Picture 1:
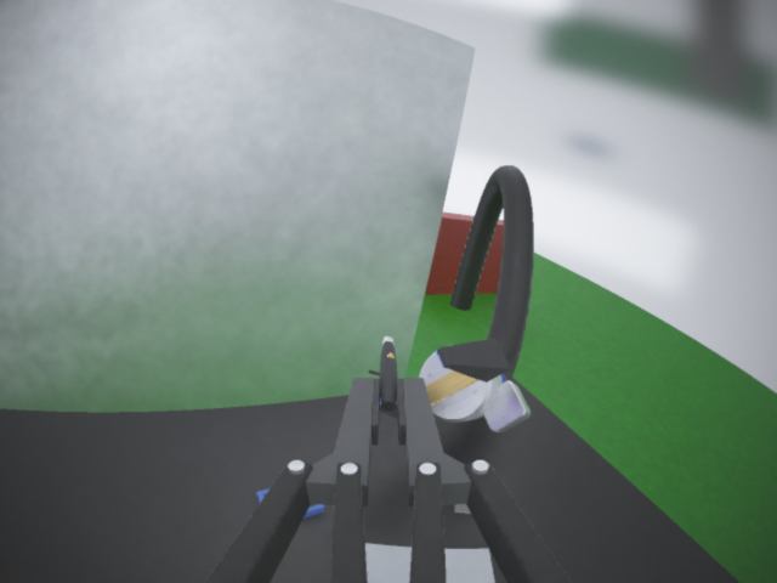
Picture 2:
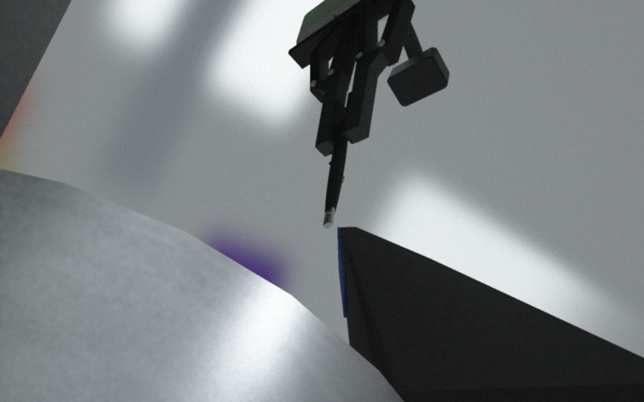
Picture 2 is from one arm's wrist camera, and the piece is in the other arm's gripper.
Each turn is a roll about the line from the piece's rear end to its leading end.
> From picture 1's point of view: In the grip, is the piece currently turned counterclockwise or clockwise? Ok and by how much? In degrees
clockwise, 18.4°

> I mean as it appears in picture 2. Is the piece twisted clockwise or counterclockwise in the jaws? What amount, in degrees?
counterclockwise, 18.4°

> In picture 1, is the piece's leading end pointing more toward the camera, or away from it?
away

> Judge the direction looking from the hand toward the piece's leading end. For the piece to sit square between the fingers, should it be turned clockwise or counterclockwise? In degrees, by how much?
counterclockwise, 18.4°
